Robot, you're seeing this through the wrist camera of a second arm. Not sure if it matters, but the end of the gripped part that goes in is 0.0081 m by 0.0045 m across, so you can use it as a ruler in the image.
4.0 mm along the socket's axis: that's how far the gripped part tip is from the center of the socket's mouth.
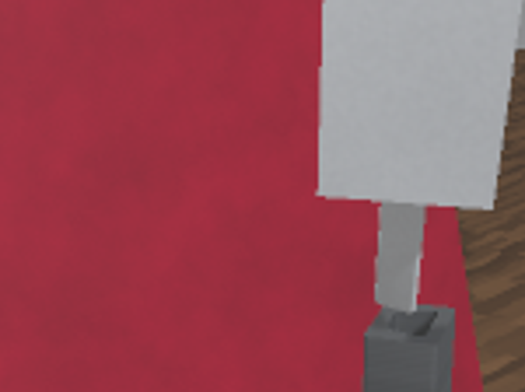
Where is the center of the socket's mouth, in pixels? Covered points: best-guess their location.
[411, 321]

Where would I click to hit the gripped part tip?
[395, 291]

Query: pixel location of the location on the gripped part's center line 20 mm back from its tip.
[410, 117]

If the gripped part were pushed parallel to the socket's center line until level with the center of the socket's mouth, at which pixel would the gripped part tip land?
[394, 326]

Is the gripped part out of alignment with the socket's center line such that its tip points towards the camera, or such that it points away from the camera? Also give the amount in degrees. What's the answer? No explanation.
15.1 deg away

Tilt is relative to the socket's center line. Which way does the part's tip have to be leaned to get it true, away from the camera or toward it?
Toward

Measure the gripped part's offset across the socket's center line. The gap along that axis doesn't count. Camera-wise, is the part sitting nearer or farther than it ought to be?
nearer

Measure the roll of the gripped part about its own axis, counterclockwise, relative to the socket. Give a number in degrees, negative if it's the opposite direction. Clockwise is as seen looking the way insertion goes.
11.9

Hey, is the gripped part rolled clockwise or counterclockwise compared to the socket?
counterclockwise
